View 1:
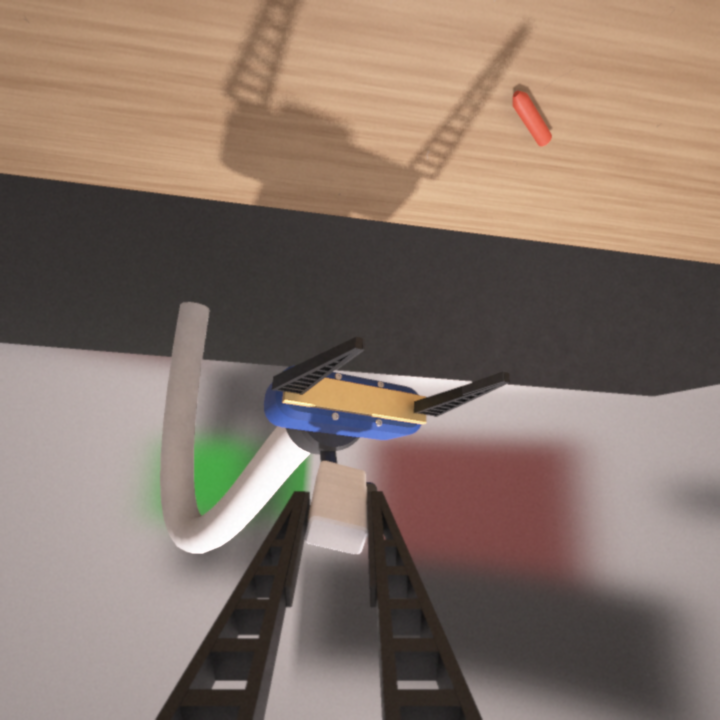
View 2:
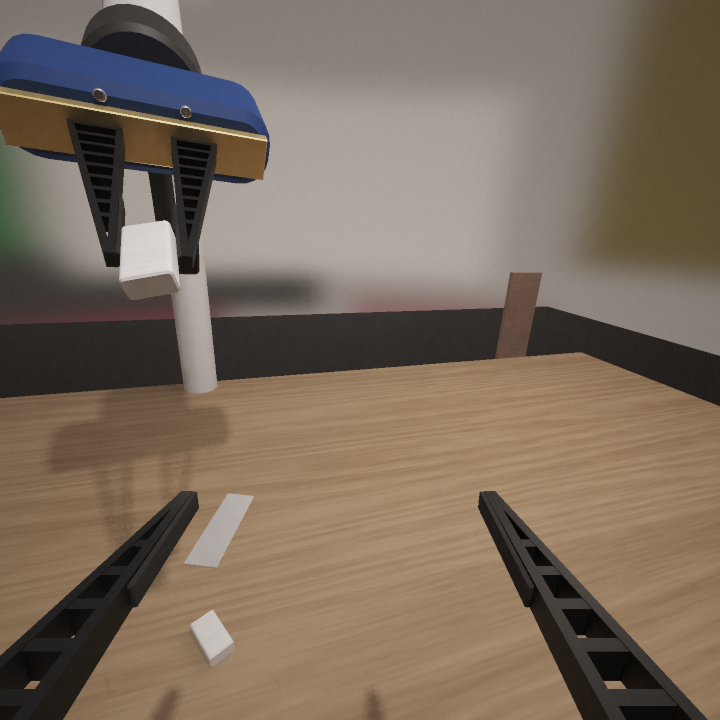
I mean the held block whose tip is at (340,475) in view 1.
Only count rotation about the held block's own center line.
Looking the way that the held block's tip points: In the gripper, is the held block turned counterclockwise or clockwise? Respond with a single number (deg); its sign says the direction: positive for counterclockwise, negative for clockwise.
-16
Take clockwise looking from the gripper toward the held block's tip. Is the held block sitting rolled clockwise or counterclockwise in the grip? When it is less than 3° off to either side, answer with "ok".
clockwise
